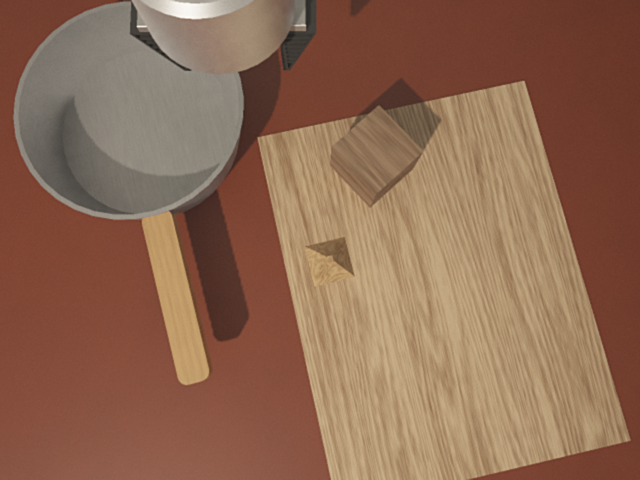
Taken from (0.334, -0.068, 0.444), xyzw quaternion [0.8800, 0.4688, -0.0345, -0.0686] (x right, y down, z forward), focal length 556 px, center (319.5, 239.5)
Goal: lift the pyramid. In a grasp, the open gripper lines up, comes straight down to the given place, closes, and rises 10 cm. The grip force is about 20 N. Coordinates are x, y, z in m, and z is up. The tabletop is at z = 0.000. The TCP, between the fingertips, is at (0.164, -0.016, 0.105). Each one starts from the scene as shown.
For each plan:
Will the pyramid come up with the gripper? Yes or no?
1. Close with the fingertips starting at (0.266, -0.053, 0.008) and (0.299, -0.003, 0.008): No
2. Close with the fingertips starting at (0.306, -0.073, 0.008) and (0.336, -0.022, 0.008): No
